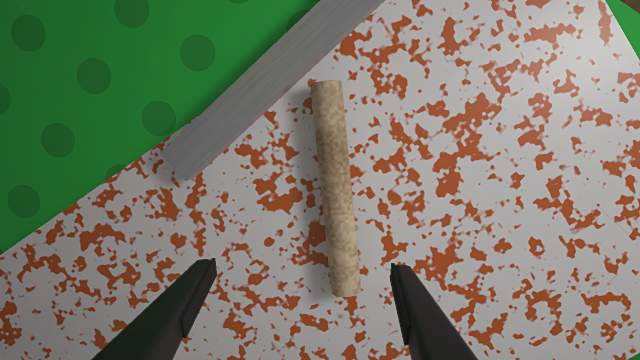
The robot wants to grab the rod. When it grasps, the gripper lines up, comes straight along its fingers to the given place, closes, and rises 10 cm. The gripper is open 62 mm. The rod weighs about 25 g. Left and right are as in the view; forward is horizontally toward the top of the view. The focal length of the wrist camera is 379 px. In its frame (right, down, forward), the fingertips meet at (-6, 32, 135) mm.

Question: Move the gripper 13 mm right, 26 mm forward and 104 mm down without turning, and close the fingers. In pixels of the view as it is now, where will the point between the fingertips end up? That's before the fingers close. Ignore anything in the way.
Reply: (337, 169)

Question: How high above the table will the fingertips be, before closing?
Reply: 20 mm

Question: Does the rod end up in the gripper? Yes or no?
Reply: No
